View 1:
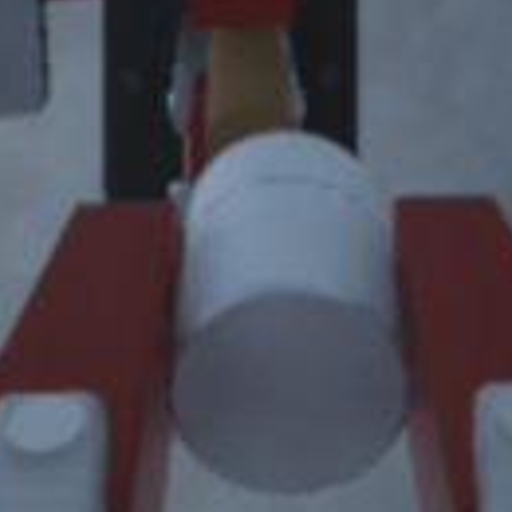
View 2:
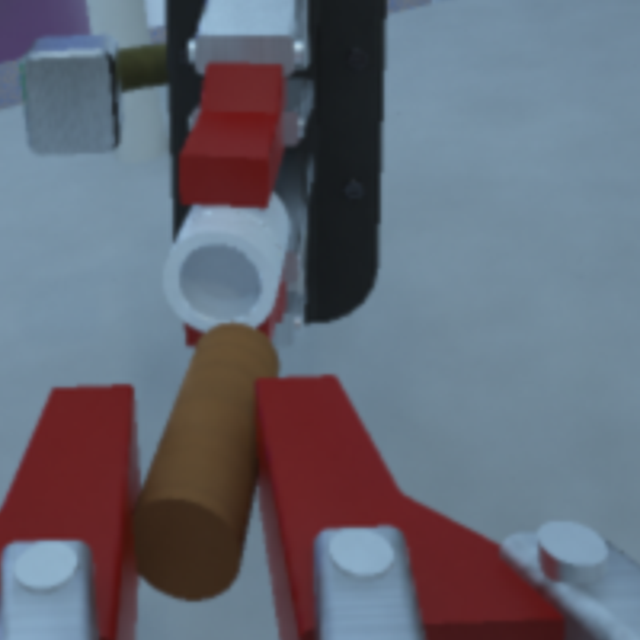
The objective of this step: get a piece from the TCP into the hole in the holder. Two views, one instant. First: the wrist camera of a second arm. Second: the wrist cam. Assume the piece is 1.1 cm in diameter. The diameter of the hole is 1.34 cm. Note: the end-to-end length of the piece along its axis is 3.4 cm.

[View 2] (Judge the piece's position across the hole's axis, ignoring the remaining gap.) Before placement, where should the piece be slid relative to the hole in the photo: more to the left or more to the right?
It should be slid more to the left.
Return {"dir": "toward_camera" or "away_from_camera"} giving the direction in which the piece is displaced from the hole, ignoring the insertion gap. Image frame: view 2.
{"dir": "toward_camera"}
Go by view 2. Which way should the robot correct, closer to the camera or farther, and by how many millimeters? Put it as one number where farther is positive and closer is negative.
+5.9 mm
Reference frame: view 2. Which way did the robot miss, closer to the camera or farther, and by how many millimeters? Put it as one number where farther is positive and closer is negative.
-5.9 mm
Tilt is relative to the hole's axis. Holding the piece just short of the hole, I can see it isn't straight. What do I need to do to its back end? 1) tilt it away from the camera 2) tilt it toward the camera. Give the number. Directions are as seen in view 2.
1
